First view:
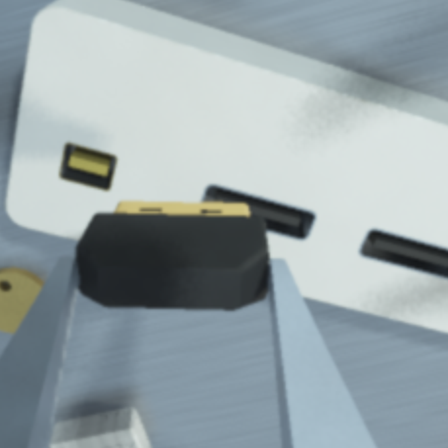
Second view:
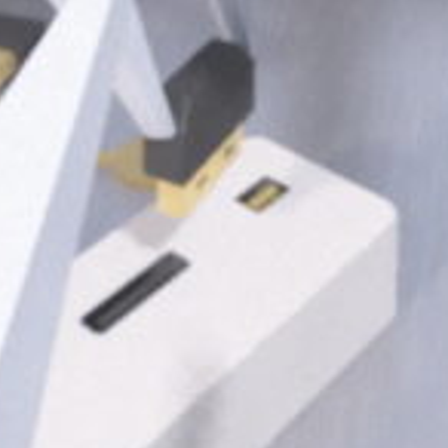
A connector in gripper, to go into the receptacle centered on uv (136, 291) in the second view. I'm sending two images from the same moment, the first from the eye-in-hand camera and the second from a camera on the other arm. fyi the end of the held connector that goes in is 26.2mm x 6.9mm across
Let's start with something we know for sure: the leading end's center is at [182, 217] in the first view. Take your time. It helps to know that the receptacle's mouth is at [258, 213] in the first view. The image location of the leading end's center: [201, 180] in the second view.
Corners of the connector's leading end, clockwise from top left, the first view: [116, 199], [249, 203], [247, 235], [118, 232]
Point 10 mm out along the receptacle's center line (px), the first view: [261, 231]
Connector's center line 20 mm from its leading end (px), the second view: [201, 108]
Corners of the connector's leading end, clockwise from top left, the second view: [217, 143], [243, 151], [183, 220], [155, 211]
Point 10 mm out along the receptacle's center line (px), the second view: [131, 258]
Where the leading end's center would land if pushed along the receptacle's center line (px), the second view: [208, 250]
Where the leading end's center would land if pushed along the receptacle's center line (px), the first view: [185, 178]

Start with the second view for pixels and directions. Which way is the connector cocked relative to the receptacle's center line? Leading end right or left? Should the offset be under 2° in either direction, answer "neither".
Left

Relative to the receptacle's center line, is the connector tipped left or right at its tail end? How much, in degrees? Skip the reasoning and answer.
5° right

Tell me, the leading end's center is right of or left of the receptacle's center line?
Right

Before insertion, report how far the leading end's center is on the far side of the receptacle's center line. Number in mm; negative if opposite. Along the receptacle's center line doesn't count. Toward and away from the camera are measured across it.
9

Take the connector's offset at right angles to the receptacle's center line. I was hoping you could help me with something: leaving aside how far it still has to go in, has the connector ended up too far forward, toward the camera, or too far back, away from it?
back

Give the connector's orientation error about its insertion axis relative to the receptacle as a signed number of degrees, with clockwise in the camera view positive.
-16°

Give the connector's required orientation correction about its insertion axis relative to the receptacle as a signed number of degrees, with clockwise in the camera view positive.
16°

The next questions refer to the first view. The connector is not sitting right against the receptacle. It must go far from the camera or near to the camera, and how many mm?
Far from the camera, by 10 mm.
